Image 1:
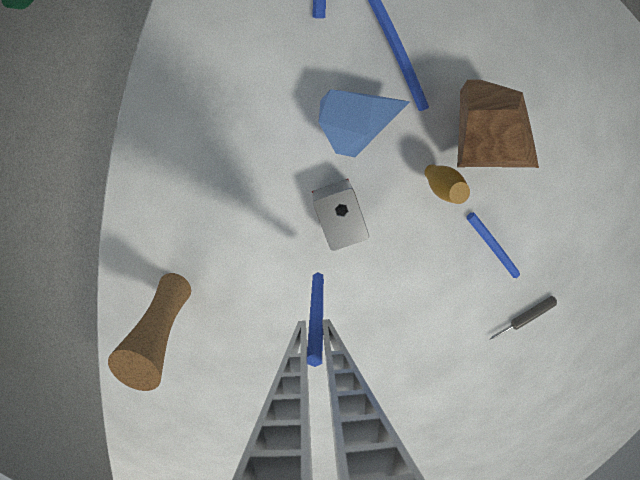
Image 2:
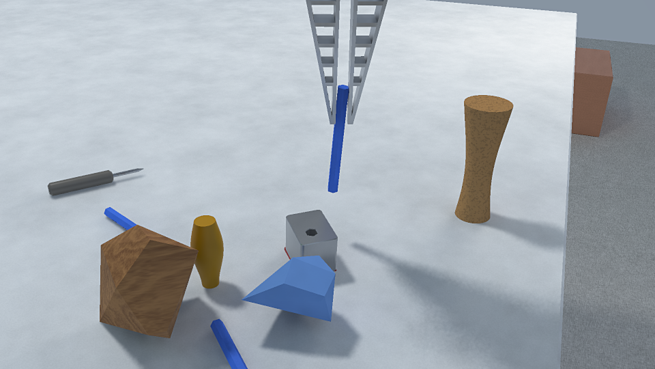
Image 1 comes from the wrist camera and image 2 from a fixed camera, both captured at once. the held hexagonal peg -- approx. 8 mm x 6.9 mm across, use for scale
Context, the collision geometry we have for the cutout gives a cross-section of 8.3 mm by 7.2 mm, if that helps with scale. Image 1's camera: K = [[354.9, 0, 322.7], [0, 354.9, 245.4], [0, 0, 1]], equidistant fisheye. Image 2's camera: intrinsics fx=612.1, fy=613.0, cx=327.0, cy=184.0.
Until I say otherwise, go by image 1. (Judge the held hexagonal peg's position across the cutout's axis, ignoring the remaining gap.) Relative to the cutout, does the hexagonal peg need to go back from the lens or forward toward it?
Forward toward the lens, 40.0 mm.

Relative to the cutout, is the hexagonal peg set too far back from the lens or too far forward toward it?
Too far back from the lens, 40.0 mm.

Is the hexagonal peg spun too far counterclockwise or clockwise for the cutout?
Clockwise

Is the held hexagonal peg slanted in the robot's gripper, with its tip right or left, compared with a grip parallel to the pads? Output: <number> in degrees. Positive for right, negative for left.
4

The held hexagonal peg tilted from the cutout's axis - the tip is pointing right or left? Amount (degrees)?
right, 2°

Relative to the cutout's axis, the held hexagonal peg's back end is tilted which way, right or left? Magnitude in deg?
left, 2°

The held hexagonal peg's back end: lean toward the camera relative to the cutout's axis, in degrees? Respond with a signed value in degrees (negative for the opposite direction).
-1

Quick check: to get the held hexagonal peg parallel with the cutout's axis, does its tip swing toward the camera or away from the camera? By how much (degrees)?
away, 1°
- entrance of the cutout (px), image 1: [341, 210]
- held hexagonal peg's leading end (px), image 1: [318, 277]
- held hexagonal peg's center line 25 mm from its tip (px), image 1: [317, 297]
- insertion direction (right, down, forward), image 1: [-0.03, -0.36, 0.93]
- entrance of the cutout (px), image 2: [311, 232]
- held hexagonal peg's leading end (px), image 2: [332, 190]
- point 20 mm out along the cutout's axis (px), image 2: [312, 207]
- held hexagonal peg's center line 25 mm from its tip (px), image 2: [335, 160]
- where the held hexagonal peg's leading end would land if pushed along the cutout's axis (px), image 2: [332, 197]
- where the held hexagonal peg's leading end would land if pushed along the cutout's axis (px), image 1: [318, 273]
